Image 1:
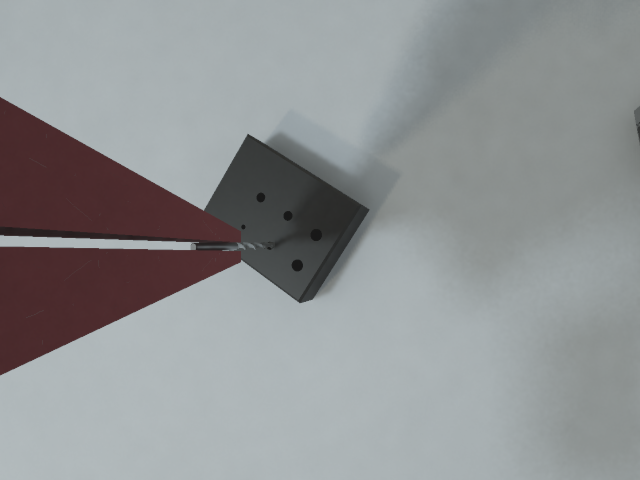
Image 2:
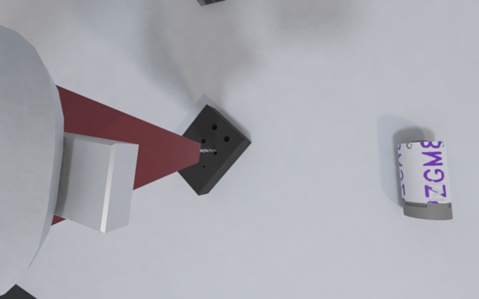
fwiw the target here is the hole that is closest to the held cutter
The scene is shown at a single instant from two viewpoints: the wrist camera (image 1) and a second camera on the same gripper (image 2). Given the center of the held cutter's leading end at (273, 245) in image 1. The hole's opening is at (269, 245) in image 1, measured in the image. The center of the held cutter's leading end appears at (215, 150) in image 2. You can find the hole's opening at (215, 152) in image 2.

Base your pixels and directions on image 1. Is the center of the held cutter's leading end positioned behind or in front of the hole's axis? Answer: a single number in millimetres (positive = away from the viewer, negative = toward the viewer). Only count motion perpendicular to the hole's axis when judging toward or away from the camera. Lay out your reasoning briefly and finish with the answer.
Image 1: leading end at (273, 245), hole at (269, 245)
Image 2: leading end at (215, 150), hole at (215, 152)
Let g be the gap along the axis, d the offset away from image 1's camera, and s the offset downward in image 1
s ≈ -0.3 mm
In image 1 it looks -1.7 mm out along the axis: 0.41 g + 0.91 d = -1.7
In image 2 it looks -2.1 mm across the axis (down is positive): 1.0 d + 0.1 s = -2.1
Solving: g = 0.4 mm, d = -2.1 mm
So: -2.1

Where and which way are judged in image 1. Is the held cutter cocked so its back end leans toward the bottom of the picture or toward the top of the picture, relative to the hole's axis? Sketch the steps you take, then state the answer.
Leading end at (273, 245)
50 mm back along its center line: (207, 246)
If it were straight, that would be at (217, 241)
The difference has a component of 5.7 px toward the bottom of the picture
At about 2.76 px/mm, that's 5.7 / 2.76 = 2.1 mm
Its back end leans asin(2.1 / 50) = 2° that way, so its leading end points toward the top of the picture
So: down

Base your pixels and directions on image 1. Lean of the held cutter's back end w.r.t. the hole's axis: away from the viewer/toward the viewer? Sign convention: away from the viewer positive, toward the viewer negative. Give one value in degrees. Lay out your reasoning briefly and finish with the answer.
Leading end at (273, 245)
50 mm back along its center line: (207, 246)
If it were straight, that would be at (217, 241)
The difference has a component of 9.4 px away from the viewer
At about 2.42 px/mm, that's 9.4 / 2.42 = 3.9 mm
Its back end leans asin(3.9 / 50) = 4° that way, so its leading end points toward the viewer
So: 4
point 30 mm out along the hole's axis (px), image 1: (239, 243)
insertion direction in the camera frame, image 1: [0.31, 0.04, 0.95]
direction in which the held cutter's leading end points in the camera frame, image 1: [0.38, 0.00, 0.92]
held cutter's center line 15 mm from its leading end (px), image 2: (207, 150)
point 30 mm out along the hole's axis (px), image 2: (197, 150)
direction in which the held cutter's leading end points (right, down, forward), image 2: [0.32, -0.01, 0.95]
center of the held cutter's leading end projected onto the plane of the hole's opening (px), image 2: (215, 150)
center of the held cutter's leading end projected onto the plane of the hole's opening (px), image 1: (273, 245)

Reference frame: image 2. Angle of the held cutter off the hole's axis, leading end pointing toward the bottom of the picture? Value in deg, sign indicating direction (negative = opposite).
-5

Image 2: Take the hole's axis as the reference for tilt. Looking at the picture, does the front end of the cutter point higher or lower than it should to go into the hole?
higher
